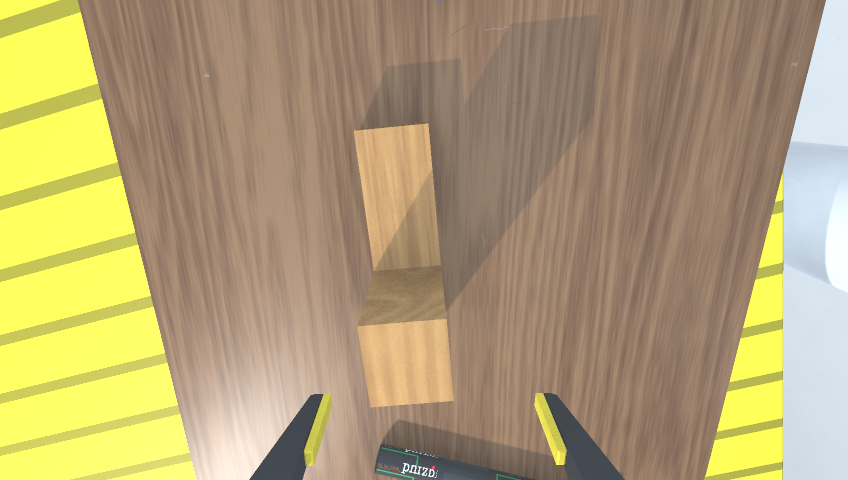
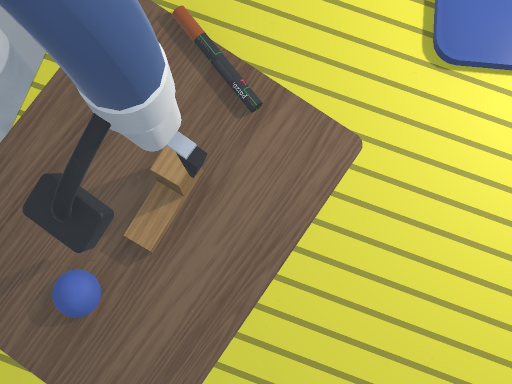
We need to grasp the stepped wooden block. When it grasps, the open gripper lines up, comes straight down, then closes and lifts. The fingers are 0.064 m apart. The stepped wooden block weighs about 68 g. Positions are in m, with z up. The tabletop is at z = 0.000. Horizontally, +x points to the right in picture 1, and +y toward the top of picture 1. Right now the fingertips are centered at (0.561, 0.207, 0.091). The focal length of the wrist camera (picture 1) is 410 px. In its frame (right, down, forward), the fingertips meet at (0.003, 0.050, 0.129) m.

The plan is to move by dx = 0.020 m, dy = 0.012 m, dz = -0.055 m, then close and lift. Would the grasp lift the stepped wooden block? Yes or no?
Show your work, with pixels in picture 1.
Open fingertips: (404, 290) and (551, 290)
Their height above the table: 0.035 m
Way in: a finger hits the stepped wooden block at (394, 325).
Answer: No

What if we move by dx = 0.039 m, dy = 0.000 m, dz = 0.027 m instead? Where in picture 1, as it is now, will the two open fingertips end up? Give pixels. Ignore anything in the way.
(462, 472) and (716, 472)

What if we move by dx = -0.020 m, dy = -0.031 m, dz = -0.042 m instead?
(310, 393) and (457, 393)

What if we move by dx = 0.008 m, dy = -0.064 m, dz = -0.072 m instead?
(384, 407) and (505, 406)

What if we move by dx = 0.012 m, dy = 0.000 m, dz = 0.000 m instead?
(371, 399) and (573, 398)

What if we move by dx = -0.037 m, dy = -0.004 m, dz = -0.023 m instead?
(247, 366) and (418, 366)

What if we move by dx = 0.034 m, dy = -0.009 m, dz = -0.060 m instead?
(435, 326) and (574, 326)

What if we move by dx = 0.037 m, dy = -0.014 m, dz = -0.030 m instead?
(444, 377) and (606, 377)
